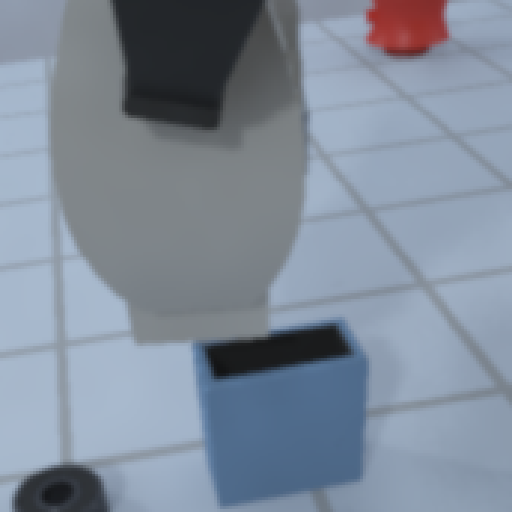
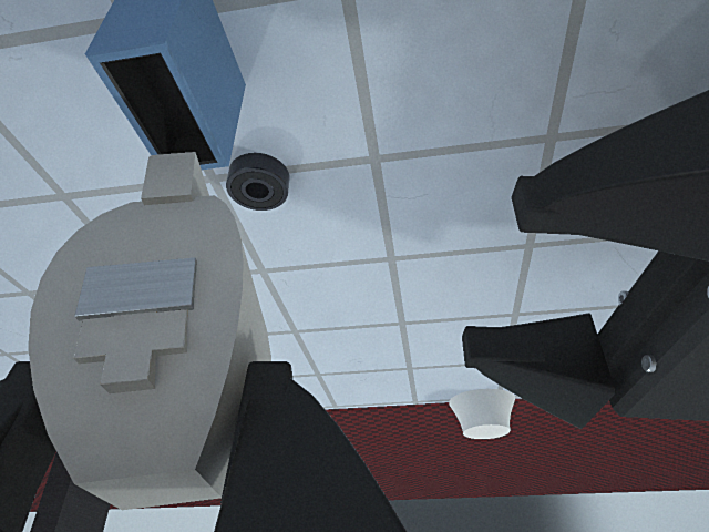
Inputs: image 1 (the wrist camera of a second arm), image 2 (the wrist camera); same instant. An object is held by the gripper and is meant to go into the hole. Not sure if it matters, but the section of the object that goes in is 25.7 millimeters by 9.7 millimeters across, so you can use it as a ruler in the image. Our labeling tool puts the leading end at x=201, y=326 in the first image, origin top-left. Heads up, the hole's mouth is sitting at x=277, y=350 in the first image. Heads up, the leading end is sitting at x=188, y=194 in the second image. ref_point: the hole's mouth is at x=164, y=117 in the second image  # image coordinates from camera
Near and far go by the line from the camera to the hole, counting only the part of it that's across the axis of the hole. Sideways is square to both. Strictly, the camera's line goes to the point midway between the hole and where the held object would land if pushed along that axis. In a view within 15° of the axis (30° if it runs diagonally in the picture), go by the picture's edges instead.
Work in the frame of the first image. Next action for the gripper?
Swing the object's tail end 7° farther from the camera, pivoting on its leading end. Twist it 10° counterclockwise, as seen from its tail end. Shift the object 15 mm right and 3 mm farther from the camera. Then push it straight in.

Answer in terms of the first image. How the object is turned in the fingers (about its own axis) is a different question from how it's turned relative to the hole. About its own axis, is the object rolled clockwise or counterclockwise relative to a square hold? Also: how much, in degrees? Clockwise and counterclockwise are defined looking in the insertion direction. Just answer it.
0°
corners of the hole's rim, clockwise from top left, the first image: x=205, y=346, x=335, y=323, x=353, y=354, x=215, y=379
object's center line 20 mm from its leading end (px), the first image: x=192, y=234
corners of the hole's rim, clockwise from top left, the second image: x=103, y=64, x=159, y=55, x=214, y=161, x=168, y=167
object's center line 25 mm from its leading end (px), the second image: x=178, y=281
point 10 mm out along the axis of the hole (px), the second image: x=153, y=148
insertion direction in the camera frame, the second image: [0.00, -0.81, 0.58]
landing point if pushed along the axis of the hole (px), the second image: x=195, y=166
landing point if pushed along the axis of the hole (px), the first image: x=206, y=365
